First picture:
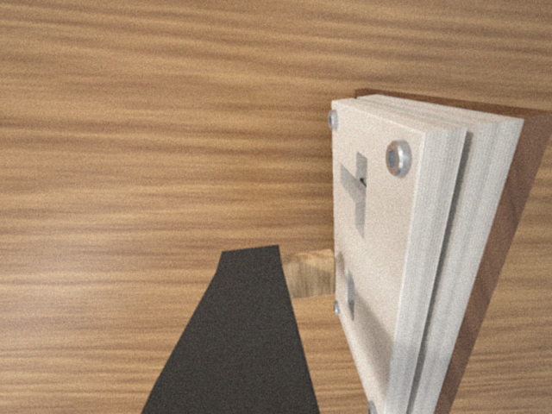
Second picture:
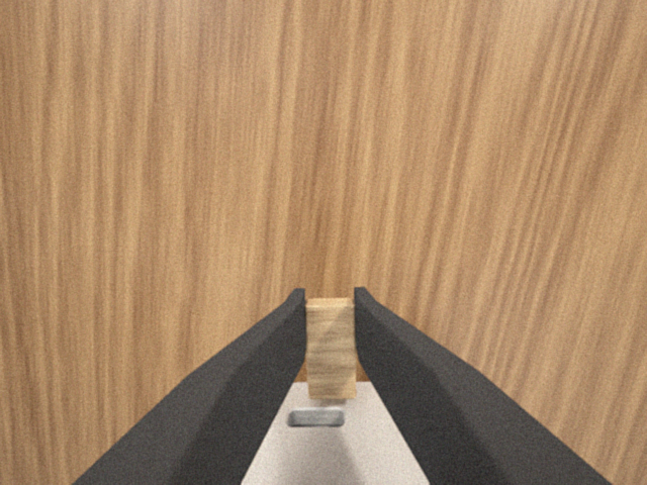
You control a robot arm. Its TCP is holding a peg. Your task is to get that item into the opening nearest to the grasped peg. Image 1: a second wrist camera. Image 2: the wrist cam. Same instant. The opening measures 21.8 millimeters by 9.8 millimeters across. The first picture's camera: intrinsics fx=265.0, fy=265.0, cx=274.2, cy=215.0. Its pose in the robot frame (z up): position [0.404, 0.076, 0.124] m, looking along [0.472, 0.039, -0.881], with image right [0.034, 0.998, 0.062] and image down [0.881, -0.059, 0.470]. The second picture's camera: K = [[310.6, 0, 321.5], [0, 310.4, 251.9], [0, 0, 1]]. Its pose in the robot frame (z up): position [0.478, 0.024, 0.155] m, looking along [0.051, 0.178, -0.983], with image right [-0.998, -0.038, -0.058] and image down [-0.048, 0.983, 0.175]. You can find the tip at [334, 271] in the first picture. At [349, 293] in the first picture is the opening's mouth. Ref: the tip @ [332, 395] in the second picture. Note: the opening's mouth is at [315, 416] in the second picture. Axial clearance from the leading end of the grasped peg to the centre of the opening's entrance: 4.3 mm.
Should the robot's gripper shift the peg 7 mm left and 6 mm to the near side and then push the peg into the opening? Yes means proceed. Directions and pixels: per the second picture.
No. Roll the peg 2° clockwise, as seen from its back end. Then make that move, and slide it straight in.

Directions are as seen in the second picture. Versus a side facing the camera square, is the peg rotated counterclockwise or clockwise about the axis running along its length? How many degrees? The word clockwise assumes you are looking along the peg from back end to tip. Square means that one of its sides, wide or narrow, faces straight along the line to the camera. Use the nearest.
0°
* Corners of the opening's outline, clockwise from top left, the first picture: [346, 264], [354, 281], [353, 322], [346, 303]
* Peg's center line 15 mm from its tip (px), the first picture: [298, 276]
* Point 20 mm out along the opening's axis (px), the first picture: [300, 300]
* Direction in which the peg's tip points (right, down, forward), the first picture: [0.99, -0.12, 0.01]
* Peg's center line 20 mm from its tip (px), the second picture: [331, 350]
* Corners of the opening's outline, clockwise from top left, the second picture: [289, 408], [343, 408], [344, 425], [285, 426]
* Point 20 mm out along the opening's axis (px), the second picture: [312, 369]
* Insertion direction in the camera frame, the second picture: [0.05, 0.98, 0.17]
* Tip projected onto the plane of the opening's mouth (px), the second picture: [332, 404]
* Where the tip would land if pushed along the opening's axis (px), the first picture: [344, 270]
